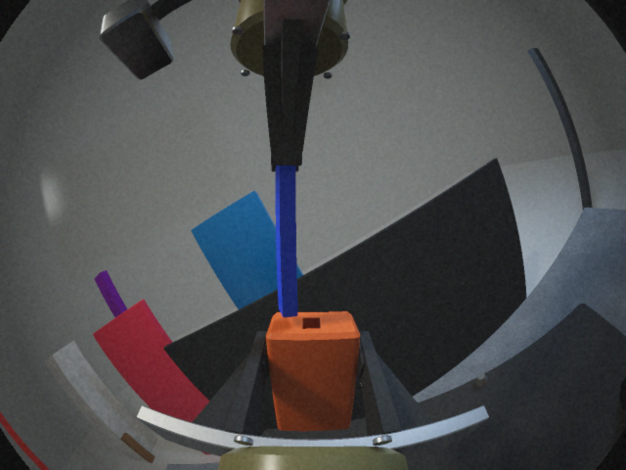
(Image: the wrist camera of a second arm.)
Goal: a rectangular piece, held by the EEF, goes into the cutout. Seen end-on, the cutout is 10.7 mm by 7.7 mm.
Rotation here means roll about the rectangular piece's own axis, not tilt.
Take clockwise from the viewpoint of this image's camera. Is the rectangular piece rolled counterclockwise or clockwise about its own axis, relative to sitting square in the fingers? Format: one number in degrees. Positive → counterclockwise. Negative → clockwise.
9.9

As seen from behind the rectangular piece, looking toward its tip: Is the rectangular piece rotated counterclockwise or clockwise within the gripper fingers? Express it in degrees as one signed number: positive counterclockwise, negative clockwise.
9.9

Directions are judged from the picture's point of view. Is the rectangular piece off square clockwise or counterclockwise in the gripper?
Counterclockwise
